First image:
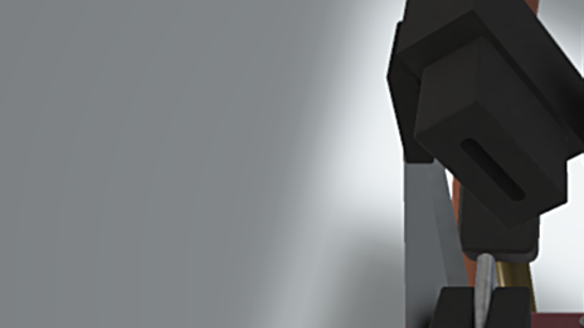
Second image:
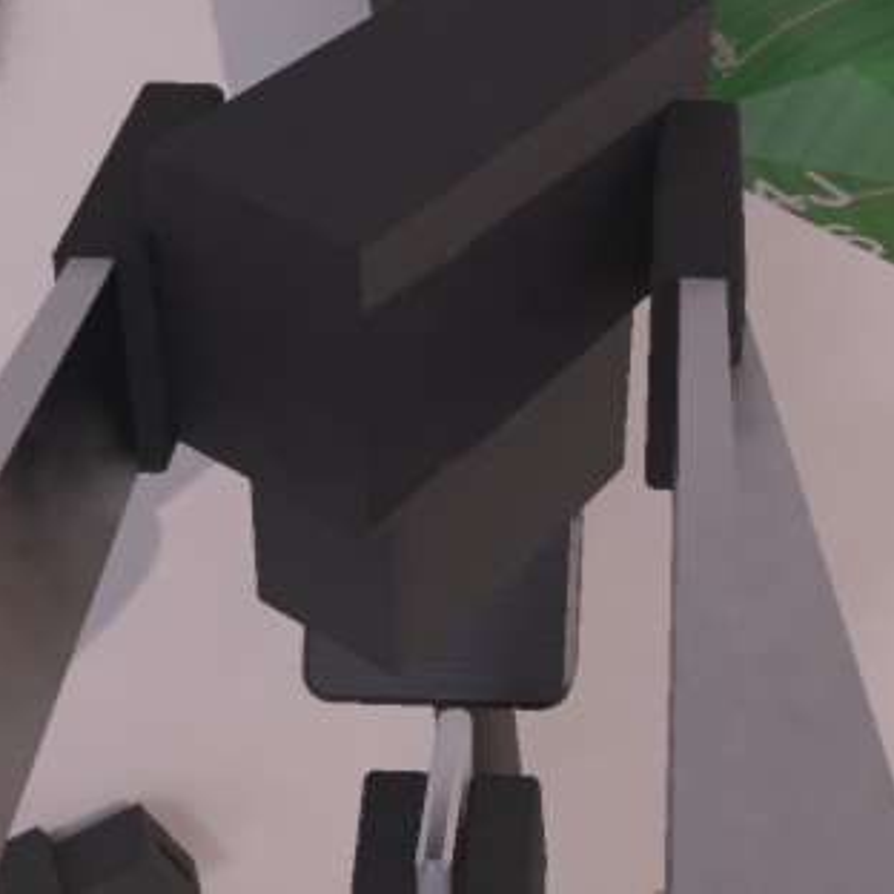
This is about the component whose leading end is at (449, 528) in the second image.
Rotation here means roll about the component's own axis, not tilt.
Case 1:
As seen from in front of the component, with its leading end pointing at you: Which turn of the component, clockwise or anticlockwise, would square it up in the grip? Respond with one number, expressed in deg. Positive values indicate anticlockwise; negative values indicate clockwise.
-32
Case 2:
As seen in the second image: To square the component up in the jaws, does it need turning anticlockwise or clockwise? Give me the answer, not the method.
anticlockwise
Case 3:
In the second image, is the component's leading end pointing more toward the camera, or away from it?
away
